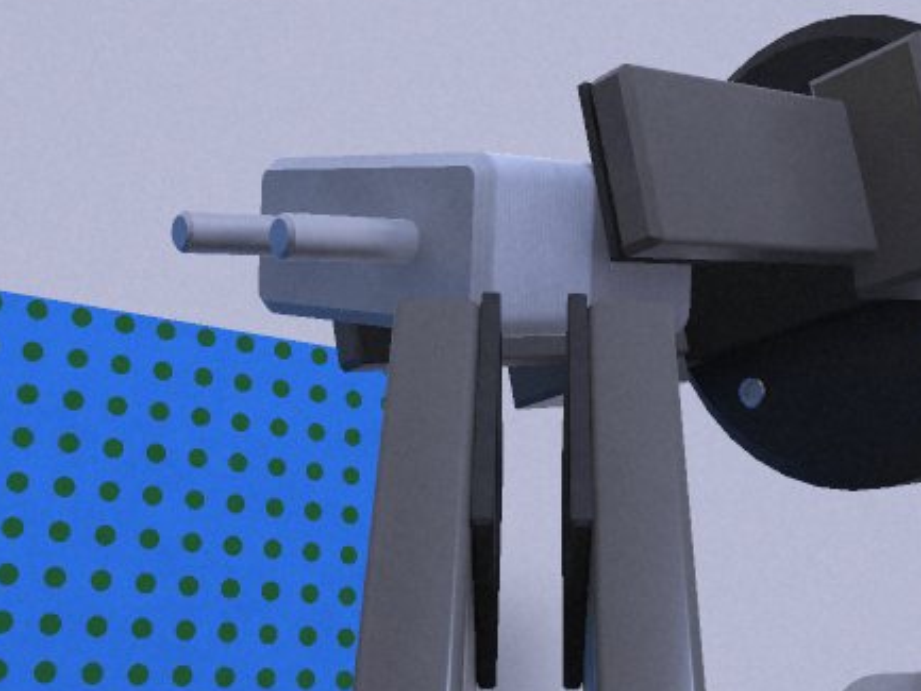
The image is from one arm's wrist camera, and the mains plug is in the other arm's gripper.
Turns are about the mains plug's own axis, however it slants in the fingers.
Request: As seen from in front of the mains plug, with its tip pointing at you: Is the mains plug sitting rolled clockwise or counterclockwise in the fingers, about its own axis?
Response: Clockwise

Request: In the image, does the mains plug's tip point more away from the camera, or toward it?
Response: Toward
